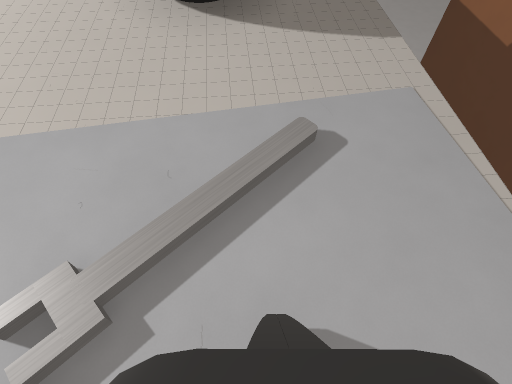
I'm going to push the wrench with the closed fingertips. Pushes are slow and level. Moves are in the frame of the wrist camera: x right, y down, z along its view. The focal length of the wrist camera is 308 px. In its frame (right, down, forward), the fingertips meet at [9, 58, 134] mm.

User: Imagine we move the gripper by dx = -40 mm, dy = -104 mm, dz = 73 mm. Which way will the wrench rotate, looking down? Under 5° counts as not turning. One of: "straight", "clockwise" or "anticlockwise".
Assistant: anticlockwise

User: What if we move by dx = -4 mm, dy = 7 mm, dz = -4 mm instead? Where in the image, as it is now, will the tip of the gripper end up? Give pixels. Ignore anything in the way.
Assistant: [268, 344]

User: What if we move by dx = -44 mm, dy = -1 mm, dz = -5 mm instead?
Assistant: [172, 327]

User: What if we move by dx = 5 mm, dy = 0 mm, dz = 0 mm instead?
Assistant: [286, 324]
